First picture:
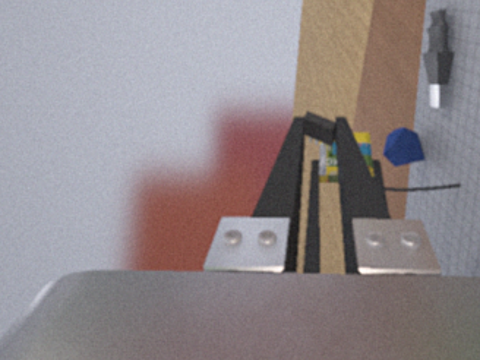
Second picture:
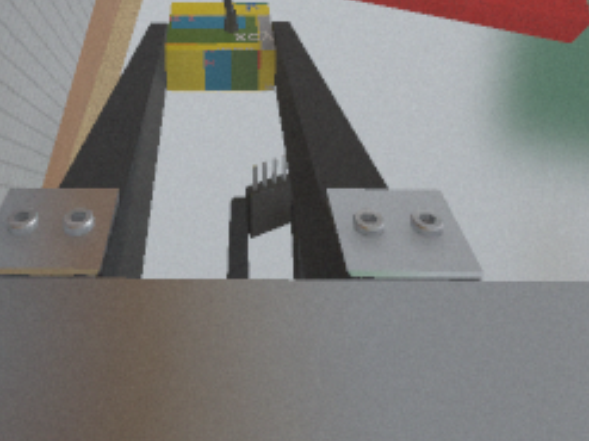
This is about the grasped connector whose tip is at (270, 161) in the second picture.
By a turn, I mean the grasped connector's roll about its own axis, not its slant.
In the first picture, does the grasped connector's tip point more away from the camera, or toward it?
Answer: Away

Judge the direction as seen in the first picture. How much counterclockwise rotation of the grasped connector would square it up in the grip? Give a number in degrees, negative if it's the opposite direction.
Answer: 24
